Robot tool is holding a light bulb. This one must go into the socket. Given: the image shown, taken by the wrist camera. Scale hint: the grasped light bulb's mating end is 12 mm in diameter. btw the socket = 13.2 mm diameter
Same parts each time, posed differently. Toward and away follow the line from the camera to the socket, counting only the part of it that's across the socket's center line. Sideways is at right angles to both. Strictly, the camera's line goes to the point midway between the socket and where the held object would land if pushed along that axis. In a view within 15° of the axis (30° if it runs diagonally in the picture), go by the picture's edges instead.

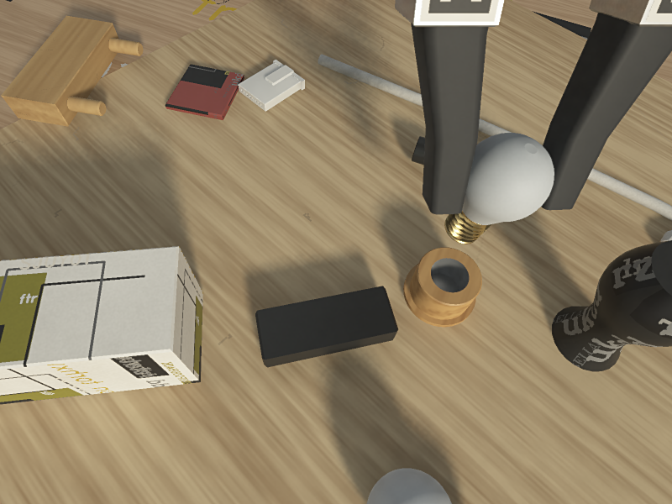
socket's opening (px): (449, 274)

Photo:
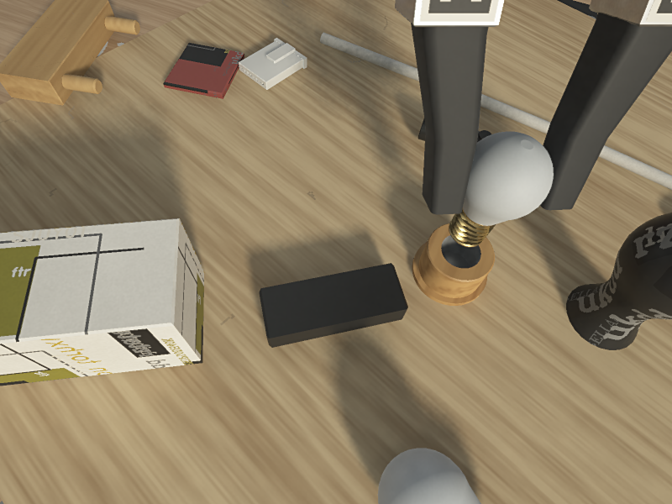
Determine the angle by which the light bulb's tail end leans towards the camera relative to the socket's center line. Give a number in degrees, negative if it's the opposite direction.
-6
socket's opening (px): (461, 250)

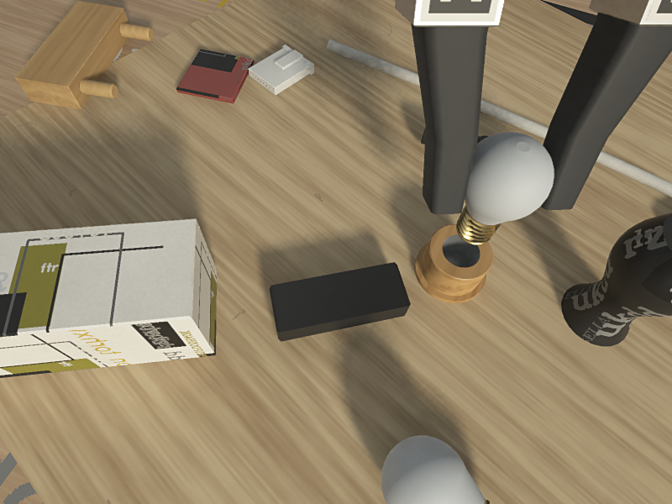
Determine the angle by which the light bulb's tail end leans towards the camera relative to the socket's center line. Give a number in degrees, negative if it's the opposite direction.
0
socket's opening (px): (461, 250)
